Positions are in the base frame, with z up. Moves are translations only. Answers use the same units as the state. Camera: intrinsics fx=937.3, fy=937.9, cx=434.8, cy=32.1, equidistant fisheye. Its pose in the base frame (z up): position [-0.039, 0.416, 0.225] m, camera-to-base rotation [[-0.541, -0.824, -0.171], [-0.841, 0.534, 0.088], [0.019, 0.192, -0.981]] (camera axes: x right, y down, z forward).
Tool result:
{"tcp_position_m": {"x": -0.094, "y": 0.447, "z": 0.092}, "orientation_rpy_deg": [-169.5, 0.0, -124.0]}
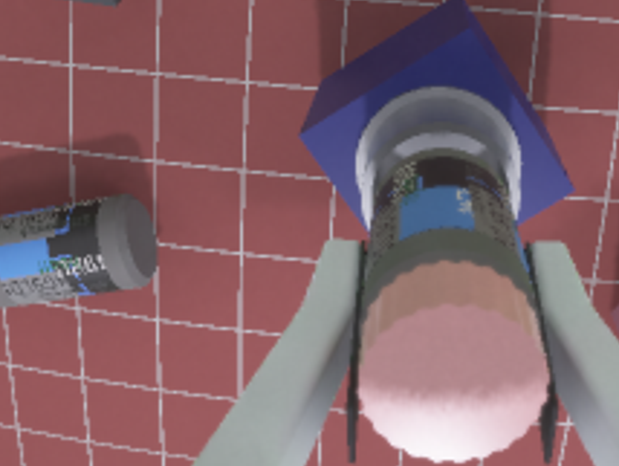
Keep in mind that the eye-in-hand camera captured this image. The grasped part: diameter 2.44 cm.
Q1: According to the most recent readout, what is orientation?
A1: [-169.5, 0.0, -124.0]

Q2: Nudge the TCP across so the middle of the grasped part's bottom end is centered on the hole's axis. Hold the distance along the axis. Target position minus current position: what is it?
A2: {"x": 0.000, "y": 0.000, "z": 0.000}

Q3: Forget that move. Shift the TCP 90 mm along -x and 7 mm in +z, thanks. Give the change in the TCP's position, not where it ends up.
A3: {"x": -0.090, "y": 0.000, "z": 0.007}
